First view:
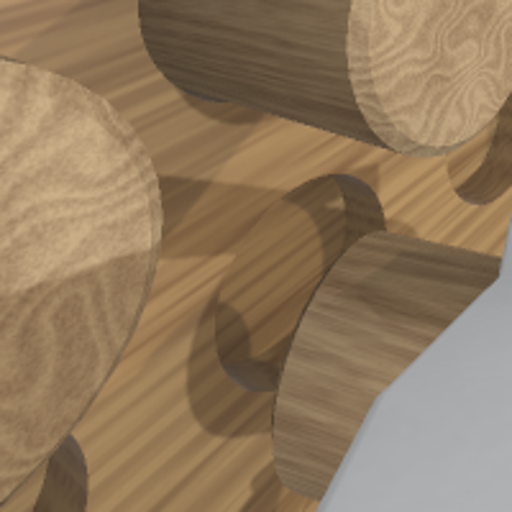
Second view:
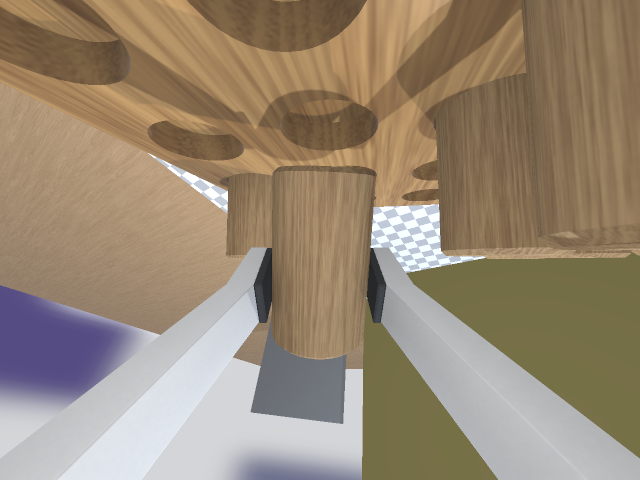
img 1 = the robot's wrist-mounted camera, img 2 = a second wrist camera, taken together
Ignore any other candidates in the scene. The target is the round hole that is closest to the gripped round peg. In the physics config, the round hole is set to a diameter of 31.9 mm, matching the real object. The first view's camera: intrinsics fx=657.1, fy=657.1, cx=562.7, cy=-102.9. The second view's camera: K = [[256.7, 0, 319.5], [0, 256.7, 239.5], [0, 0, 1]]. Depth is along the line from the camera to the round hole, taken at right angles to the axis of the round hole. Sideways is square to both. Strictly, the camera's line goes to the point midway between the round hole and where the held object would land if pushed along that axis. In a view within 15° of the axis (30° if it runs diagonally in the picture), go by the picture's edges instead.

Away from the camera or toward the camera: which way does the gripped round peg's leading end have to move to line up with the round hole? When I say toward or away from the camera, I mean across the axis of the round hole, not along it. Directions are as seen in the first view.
away
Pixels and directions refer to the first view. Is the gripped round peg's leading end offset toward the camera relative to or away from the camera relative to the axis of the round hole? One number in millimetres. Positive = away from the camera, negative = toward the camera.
-4
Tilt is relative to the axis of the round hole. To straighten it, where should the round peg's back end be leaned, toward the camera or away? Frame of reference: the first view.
It should be leaned toward the camera.
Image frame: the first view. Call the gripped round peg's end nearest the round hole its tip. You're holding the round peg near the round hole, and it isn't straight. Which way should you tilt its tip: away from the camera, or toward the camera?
away
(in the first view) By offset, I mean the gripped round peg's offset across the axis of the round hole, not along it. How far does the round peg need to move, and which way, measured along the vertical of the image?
6 mm toward the top
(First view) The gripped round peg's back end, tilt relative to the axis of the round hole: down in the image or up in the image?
up
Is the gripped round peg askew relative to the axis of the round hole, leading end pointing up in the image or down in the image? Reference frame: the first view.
down
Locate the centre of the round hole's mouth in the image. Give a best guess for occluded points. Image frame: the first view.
[311, 276]
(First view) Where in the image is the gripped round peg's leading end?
[342, 347]
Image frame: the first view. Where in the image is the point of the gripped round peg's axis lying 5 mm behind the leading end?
[372, 356]
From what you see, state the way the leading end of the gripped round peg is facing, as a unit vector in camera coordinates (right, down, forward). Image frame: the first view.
[-0.95, -0.04, 0.30]
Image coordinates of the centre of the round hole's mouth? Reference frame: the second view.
[328, 129]
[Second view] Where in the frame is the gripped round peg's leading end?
[324, 170]
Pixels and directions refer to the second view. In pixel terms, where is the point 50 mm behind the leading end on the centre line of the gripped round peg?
[318, 324]
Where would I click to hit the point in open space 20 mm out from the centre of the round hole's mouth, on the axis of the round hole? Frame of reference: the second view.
[328, 189]
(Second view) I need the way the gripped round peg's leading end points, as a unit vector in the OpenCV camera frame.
[0.04, -0.98, -0.18]
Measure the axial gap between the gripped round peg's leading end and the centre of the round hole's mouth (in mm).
16 mm
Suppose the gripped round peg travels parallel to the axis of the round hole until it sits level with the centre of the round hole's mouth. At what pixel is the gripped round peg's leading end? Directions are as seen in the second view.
[324, 118]
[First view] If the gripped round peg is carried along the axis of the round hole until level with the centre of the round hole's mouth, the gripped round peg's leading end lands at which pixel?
[273, 308]
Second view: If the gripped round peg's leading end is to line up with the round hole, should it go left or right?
right
